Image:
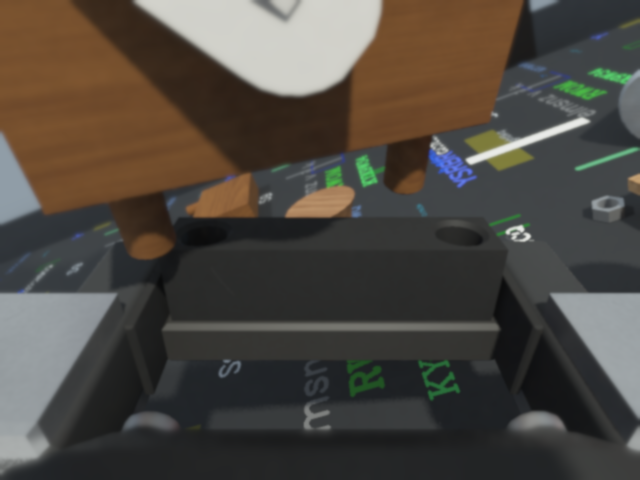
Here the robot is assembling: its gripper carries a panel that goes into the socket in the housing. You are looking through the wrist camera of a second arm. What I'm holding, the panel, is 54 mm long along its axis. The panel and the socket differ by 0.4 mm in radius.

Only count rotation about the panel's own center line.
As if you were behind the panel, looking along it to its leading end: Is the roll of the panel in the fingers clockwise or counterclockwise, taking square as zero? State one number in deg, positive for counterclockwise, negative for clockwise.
10.7
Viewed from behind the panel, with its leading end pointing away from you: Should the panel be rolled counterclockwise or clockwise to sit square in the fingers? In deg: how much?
10.7° clockwise
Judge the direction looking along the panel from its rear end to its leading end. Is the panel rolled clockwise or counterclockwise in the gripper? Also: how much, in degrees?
10.7° counterclockwise
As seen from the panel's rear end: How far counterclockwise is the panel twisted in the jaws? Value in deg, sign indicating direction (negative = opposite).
10.7
